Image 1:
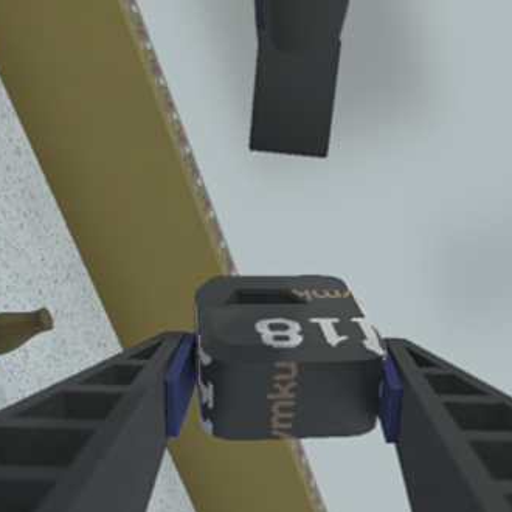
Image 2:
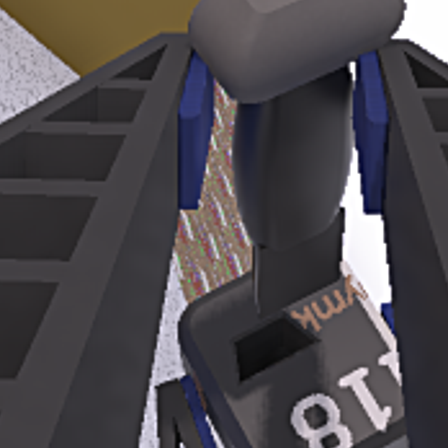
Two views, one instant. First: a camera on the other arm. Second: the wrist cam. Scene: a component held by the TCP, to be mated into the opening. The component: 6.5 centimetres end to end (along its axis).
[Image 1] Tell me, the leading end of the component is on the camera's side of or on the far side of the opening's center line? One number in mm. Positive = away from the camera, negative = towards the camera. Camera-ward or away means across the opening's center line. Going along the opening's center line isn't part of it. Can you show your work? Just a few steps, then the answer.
Image 1: leading end at (285, 153), opening at (263, 296)
Image 2: leading end at (289, 285), opening at (268, 344)
Let g be the gap along the axis, d the offset away from image 1's camera, and s the offset to the right in image 1
s ≈ 2.8 mm
In image 1 it looks 24.9 mm out along the axis: 0.93 g + 0.37 d = 24.9
In image 2 it looks 8.7 mm out along the axis: 0.33 g + 0.88 d + 0.35 s = 8.7
Solving: g = 27.4 mm, d = -1.5 mm
=> -1.5
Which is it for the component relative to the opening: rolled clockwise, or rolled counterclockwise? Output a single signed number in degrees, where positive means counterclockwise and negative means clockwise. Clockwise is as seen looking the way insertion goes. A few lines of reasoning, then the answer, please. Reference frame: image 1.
Across its leading end, its midline runs from (249, 149) to (320, 157)
Matched to the opening, that would run from (249, 149) to (320, 157)
So it's rolled about 0°
=> 0
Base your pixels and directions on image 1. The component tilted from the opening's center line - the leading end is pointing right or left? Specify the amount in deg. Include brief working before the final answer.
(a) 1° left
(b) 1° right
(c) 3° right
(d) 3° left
Leading end at (285, 153)
20 mm back along its center line: (298, 29)
If it were straight, that would be at (291, 28)
The difference has a component of 7.3 px right
At about 6.07 px/mm, that's 7.3 / 6.07 = 1.2 mm
Its back end leans asin(1.2 / 20) = 3° that way, so its leading end points left
=> d
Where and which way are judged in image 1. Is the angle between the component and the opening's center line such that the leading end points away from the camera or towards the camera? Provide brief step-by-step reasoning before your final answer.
If it were straight, the component would be seen about 79° from end-on
It's seen about 87° from end-on
Its back end leans 87 - 79 = 8° away from the camera, so its leading end points towards the camera
=> towards
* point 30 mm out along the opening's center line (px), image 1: (270, 136)
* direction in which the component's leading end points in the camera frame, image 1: [-0.11, 0.95, 0.31]
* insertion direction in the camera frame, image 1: [-0.05, 0.89, 0.45]
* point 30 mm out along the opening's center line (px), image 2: (268, 276)
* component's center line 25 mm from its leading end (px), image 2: (292, 187)
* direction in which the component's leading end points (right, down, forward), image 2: [0.00, 0.63, 0.78]
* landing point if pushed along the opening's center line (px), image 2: (286, 346)
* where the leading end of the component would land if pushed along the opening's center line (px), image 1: (278, 299)
